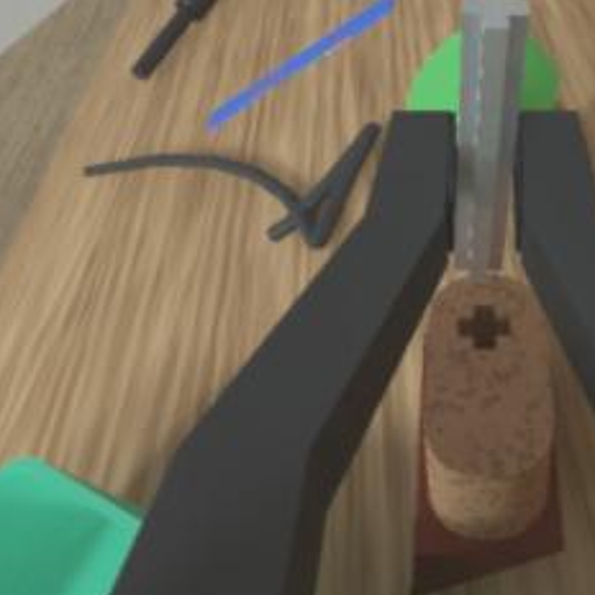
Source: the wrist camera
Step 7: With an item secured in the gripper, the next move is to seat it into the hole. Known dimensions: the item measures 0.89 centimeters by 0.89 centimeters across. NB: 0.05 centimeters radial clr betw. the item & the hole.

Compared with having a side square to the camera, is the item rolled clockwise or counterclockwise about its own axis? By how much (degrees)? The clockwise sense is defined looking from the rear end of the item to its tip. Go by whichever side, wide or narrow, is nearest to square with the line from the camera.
3° counterclockwise
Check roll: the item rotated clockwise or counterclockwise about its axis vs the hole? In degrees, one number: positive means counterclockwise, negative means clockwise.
-1
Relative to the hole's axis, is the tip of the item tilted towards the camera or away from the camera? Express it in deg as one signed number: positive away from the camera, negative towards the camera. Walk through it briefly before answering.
If it were straight, the item would be seen about 39° from end-on
It's seen about 33° from end-on
Its rear end leans 39 - 33 = 6° towards the camera, so its tip points away from the camera
So: +6
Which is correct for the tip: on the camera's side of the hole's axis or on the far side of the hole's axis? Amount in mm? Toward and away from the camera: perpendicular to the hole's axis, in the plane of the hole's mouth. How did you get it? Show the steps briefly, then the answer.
Tip at x=477, y=262, hole at x=484, y=326
Gap along the axis ≈ 12.7 mm
Pushed straight in, it lands at x=478, y=305
Its miss has a component of 20.8 px away from the camera
Scale that way ≈ 4.42 px/mm
Offset = 20.8 / 4.42 = 4.7 mm
So: 4.7 mm to the far side
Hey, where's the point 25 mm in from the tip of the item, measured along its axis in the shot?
x=483, y=176
